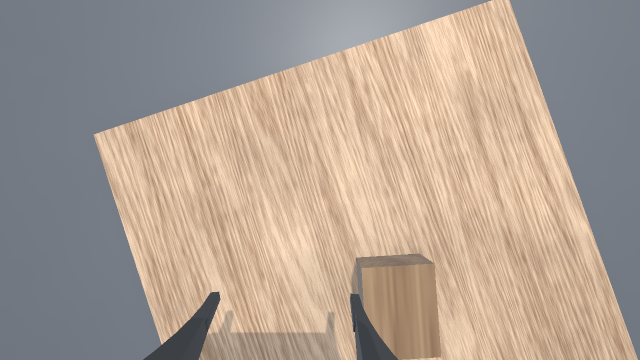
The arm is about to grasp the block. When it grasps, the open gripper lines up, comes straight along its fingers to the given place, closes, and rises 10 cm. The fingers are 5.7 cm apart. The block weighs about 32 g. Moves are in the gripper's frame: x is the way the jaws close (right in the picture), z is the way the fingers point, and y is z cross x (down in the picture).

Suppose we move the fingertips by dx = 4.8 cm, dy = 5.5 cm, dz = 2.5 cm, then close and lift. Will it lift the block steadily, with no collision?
No
